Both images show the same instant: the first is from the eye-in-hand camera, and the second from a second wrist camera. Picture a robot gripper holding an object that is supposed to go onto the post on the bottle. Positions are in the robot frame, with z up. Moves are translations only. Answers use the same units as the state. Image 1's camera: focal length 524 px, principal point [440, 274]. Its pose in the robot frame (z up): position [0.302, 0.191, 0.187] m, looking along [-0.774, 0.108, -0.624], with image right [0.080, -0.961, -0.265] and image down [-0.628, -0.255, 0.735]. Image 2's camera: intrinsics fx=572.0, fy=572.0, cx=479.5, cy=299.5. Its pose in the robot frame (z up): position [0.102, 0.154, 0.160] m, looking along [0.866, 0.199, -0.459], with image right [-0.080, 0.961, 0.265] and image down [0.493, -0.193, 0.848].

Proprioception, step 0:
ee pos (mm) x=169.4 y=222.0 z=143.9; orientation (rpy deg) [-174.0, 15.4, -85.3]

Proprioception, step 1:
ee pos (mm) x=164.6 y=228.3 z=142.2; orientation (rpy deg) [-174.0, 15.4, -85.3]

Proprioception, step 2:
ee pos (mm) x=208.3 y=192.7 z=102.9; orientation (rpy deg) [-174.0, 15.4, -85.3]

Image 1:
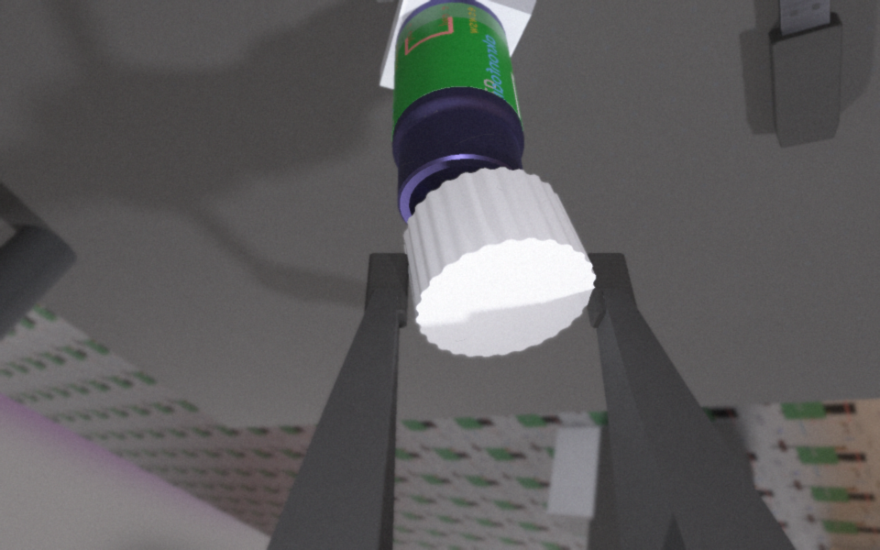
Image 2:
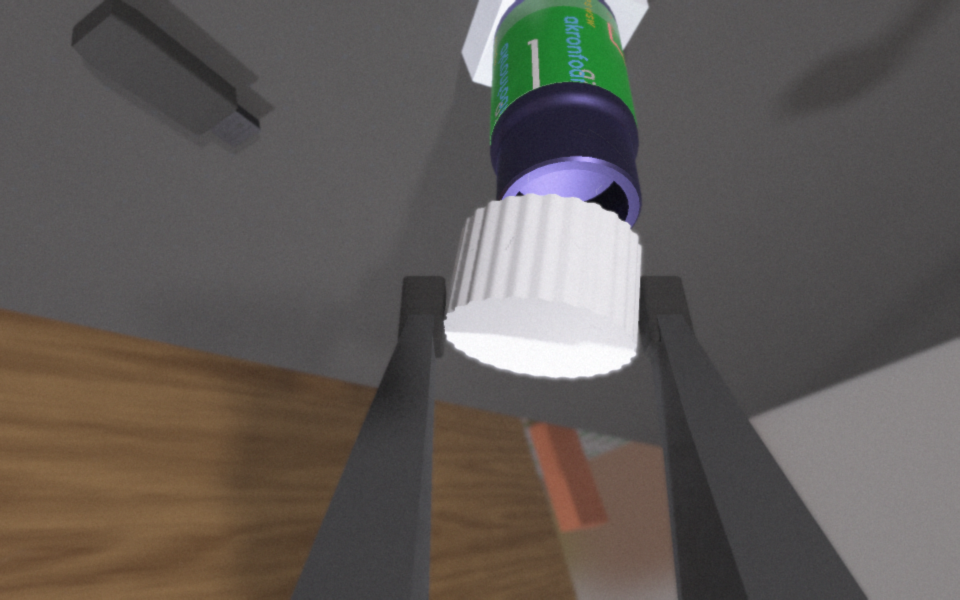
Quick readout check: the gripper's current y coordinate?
192.7 mm
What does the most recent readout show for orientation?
[-174.0, 15.4, -85.3]
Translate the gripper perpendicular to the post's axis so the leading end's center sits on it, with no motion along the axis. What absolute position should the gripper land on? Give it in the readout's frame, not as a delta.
x=207.3 y=197.3 z=104.3
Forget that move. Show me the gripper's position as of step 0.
x=169.4 y=222.0 z=143.9
